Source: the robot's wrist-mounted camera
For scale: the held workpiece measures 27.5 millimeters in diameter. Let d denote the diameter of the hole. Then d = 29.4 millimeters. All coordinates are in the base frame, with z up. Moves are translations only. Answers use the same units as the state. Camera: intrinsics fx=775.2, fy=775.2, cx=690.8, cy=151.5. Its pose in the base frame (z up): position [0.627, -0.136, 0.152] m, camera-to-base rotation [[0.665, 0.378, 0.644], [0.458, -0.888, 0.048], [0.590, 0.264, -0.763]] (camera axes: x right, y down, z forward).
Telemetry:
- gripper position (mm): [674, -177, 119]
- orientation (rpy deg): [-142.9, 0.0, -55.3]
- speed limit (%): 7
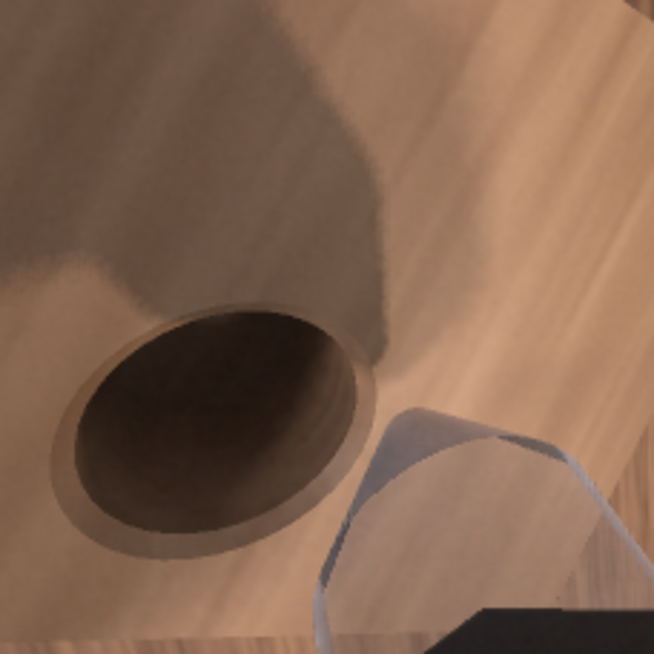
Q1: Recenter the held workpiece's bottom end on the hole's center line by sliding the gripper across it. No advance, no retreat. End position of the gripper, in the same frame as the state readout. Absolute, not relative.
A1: [658, -185, 119]
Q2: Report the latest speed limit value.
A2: 7%
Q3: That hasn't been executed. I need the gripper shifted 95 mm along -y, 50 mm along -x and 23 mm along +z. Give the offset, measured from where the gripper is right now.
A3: [-50, -95, 23]
